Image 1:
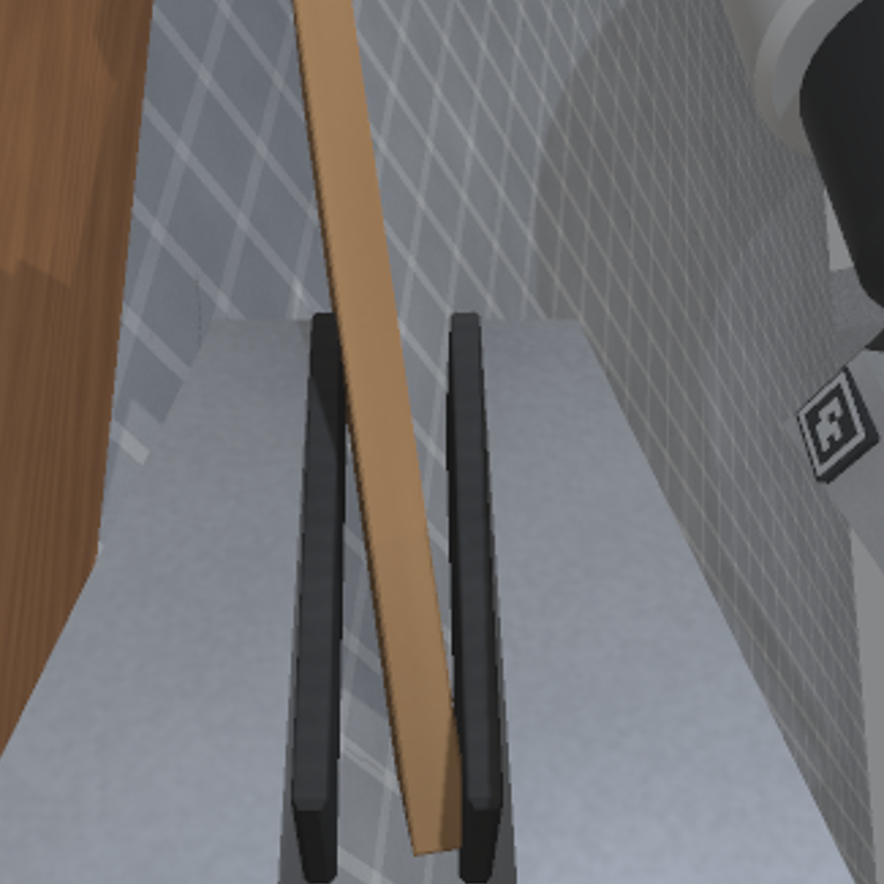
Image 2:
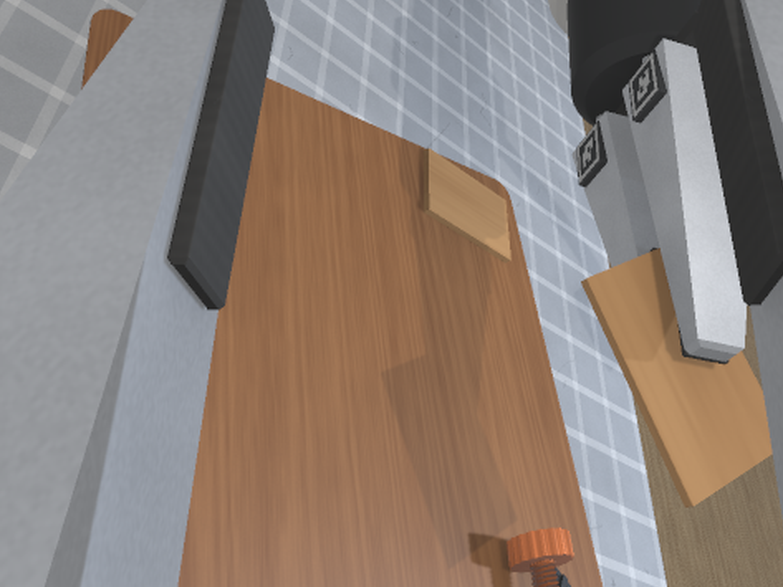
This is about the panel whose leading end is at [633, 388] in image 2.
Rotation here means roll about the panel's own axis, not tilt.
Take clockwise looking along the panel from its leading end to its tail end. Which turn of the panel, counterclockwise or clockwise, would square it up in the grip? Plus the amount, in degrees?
Counterclockwise, 7.9 degrees
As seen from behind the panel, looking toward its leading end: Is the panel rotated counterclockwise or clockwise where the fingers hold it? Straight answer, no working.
Counterclockwise
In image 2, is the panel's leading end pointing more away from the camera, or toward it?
Toward
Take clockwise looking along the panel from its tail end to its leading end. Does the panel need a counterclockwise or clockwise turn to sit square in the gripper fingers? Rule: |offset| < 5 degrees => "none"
Clockwise
